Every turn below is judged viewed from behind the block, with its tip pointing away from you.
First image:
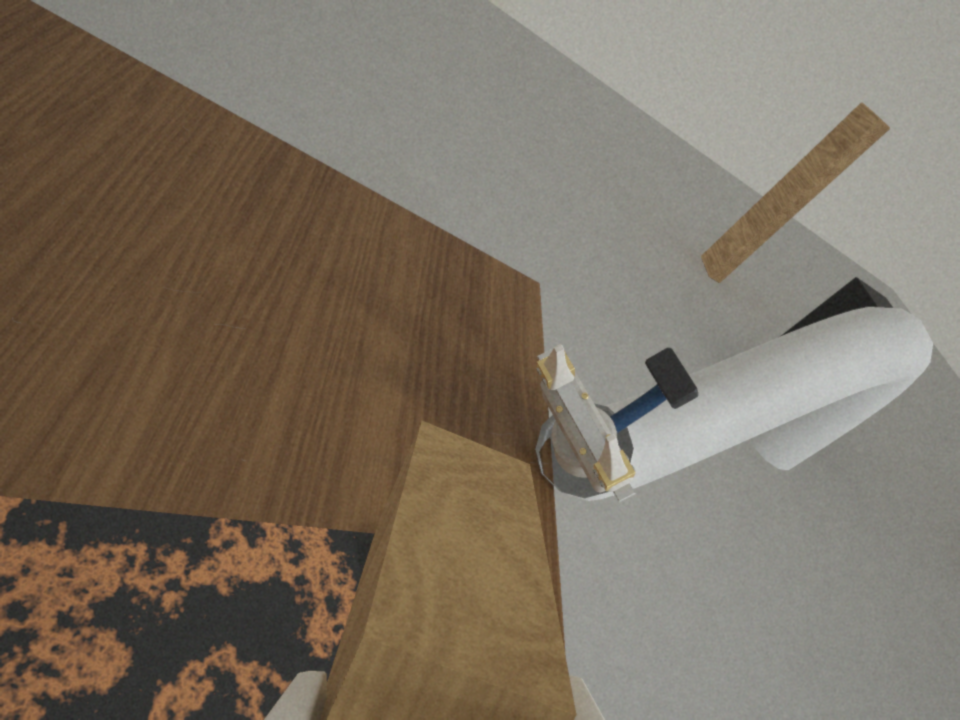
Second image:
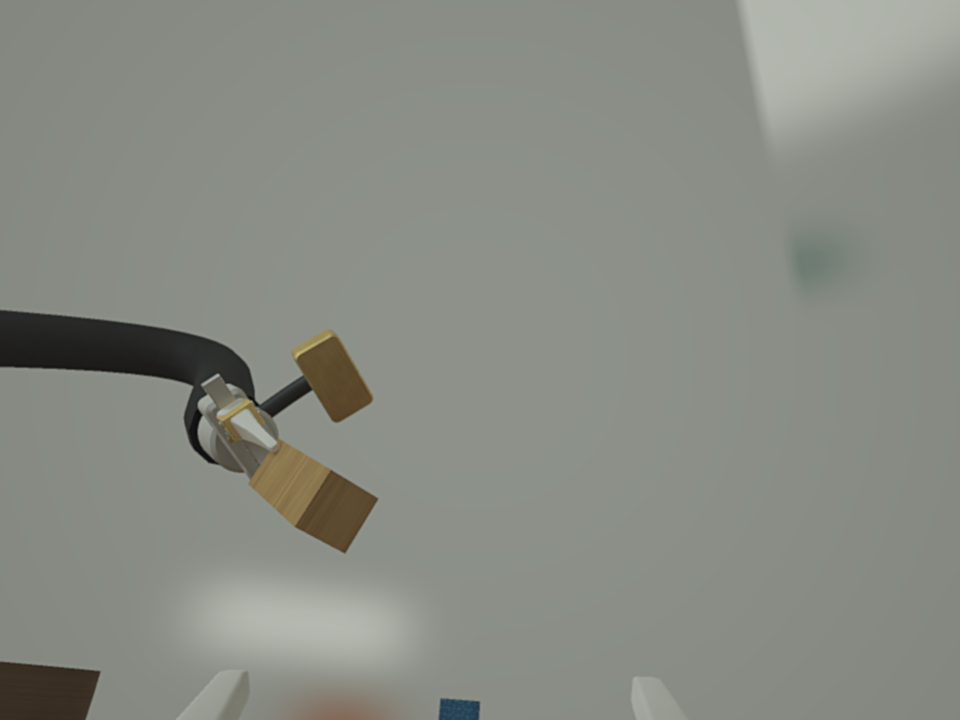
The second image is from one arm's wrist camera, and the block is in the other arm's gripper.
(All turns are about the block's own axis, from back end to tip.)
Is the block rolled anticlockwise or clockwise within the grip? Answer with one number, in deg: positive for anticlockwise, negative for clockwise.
-22
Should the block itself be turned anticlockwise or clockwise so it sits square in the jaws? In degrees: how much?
22° anticlockwise
